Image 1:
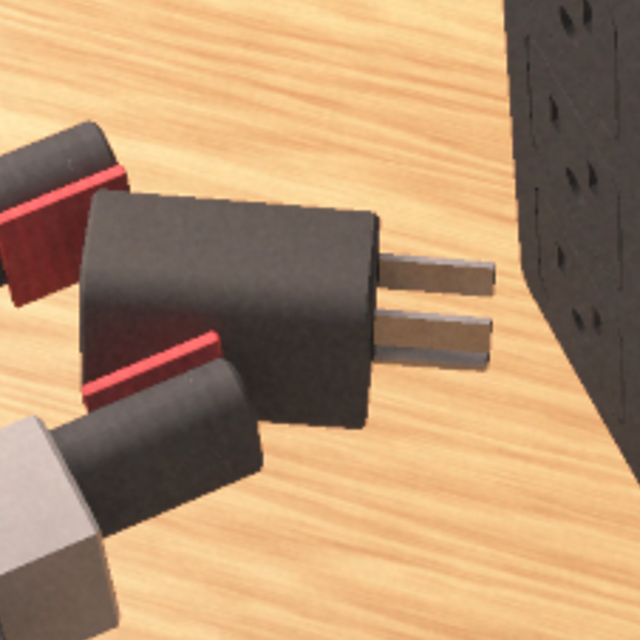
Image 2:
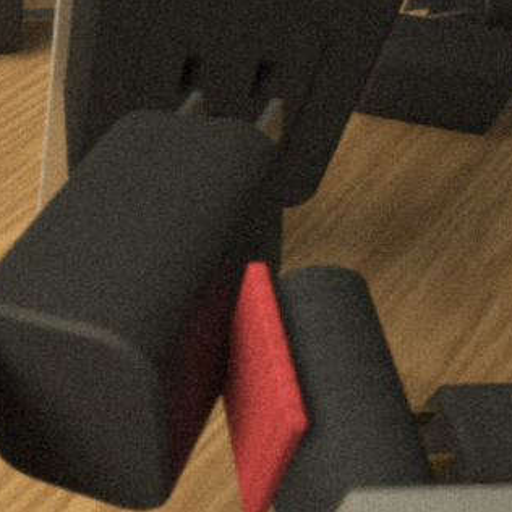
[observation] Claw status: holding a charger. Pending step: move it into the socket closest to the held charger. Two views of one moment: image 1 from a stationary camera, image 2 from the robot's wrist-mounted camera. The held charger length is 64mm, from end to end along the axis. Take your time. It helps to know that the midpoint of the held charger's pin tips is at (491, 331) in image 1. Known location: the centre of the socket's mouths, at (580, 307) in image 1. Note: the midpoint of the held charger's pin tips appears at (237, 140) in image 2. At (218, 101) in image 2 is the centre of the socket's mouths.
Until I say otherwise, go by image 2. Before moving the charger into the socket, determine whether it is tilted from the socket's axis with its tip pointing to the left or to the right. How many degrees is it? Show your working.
Tip at (237, 140)
50 mm back along its center line: (108, 340)
If it were straight, that would be at (298, 406)
The difference has a component of 166.4 px to the left
At about 7.96 px/mm, that's 166.4 / 7.96 = 20.9 mm
Its rear end leans asin(20.9 / 50) = 25° that way, so its tip points to the right
Final answer: 25° right
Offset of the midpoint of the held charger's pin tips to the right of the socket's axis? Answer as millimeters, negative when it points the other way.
1.6
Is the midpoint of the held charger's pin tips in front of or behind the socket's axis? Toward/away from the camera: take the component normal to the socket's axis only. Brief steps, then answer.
Image 2: tip at (237, 140), socket at (218, 101)
Image 1: tip at (491, 331), socket at (580, 307)
Let g be the gap along the axis, d the offset away from image 2's camera, and s the offset to the right in image 2
s ≈ 1.6 mm
In image 2 it looks 6.9 mm out along the axis: 0.66 g + 0.76 d - 0.01 s = 6.9
In image 1 it looks 14.4 mm out along the axis: 0.98 g + 0.13 d - 0.16 s = 14.4
Solving: g = 15.5 mm, d = -4.4 mm
Final answer: In front
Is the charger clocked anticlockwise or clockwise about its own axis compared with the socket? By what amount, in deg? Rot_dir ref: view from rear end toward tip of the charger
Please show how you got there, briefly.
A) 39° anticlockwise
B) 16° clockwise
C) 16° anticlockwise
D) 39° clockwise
Across its tip, its midline runs from (196, 135) to (281, 145)
Matched to the socket, that would run from (197, 125) to (279, 156)
So it's rolled about 16° anticlockwise
Final answer: C
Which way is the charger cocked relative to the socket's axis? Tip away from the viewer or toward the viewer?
Away
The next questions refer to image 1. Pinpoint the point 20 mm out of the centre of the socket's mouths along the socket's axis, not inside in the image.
(468, 357)
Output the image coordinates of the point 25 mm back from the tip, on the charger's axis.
(334, 318)
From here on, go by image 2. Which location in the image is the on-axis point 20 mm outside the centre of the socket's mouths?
(236, 181)
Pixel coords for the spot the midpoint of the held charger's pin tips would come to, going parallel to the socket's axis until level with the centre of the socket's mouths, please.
(224, 79)
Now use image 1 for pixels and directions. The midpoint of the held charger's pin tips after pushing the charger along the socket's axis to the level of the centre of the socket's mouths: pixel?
(578, 292)
